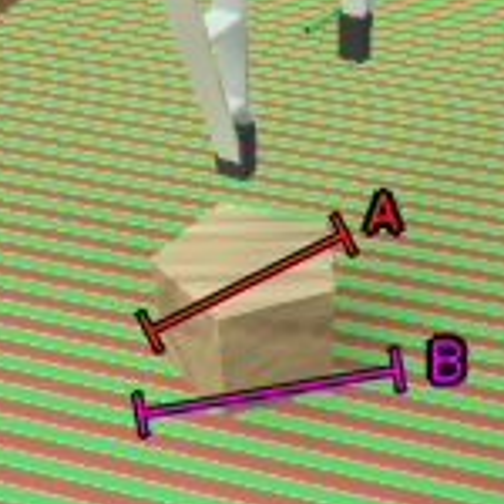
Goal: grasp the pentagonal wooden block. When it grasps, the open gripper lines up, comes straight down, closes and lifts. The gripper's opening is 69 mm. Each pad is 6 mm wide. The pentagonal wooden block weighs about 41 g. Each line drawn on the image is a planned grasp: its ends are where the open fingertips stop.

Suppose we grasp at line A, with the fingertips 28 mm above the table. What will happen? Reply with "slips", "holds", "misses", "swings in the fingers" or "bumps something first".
holds
